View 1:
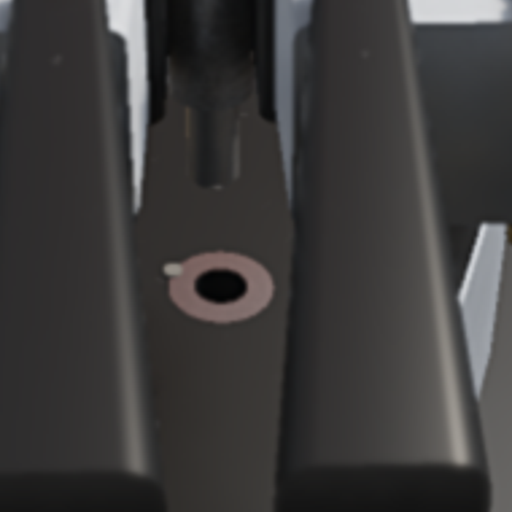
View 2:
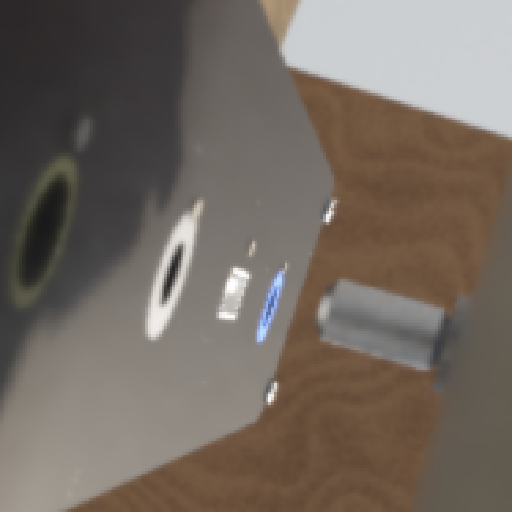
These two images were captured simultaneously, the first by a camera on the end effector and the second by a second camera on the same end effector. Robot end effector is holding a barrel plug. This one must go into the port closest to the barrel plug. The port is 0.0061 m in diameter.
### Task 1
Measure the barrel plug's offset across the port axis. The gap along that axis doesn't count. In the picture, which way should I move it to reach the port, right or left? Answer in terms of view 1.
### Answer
right
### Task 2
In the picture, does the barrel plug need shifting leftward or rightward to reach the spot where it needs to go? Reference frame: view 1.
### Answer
It needs shifting rightward.
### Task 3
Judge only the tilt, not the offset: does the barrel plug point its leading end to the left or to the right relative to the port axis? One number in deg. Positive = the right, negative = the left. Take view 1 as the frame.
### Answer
2
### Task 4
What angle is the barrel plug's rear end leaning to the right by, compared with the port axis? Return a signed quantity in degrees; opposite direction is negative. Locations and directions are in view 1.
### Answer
-2
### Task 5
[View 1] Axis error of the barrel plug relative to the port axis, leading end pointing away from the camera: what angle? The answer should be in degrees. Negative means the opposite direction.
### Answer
0
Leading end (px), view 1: (213, 178)
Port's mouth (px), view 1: (220, 286)
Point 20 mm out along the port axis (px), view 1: (224, 130)
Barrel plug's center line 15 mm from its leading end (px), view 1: (210, 55)
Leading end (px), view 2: (322, 307)
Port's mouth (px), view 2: (171, 274)
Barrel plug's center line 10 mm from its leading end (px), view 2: (433, 339)
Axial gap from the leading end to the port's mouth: 1.34 cm
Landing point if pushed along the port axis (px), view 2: (177, 259)
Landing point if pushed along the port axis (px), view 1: (211, 280)
